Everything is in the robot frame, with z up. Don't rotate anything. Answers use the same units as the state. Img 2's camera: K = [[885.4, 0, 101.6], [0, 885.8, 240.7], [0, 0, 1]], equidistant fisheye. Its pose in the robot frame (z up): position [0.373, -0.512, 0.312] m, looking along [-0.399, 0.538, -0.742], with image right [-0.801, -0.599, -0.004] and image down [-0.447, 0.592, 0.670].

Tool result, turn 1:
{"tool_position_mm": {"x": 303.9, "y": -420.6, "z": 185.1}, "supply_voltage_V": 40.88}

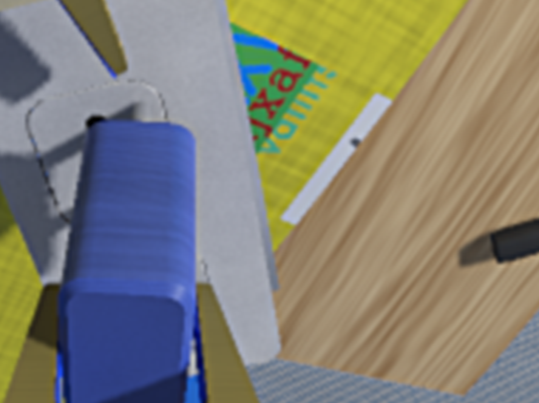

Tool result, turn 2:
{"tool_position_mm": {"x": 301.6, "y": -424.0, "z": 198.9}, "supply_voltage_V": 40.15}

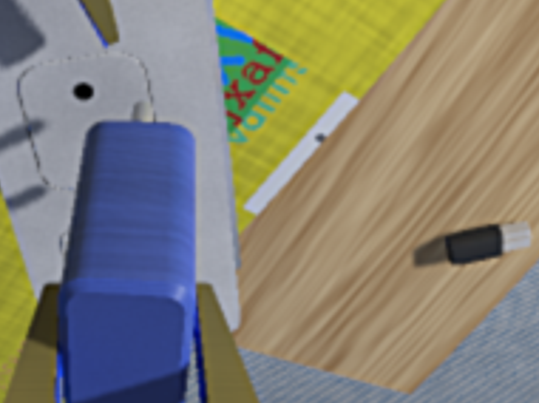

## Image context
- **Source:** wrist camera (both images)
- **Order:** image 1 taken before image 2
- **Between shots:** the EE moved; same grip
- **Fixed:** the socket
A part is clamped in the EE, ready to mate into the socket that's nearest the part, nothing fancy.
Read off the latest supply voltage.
40.15 V
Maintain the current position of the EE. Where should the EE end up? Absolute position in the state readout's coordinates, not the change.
{"x": 301.6, "y": -424.0, "z": 198.9}
